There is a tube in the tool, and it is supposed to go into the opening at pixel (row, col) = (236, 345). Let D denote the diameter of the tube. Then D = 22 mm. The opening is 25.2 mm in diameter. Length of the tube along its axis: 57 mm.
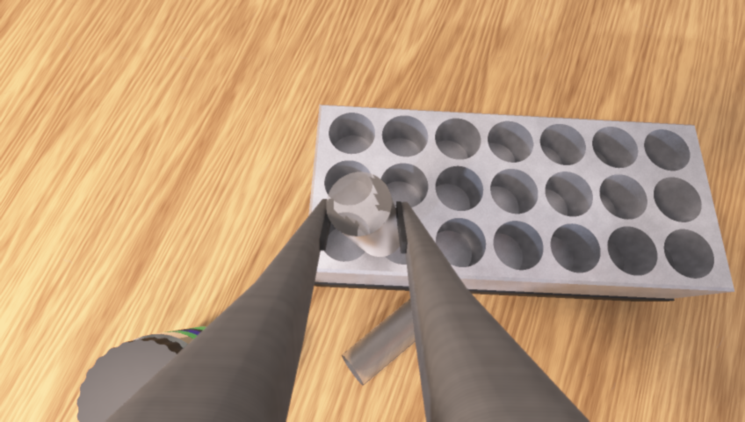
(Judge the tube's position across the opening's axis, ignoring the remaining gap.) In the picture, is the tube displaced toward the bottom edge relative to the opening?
Yes
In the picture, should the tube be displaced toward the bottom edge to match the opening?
No
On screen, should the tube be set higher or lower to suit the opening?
higher
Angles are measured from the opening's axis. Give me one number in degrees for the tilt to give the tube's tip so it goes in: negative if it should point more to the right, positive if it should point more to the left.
+10°
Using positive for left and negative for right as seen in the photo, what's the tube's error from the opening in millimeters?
-17.1 mm
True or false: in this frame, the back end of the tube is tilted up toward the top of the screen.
False
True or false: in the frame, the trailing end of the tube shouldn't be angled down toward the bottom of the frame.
True
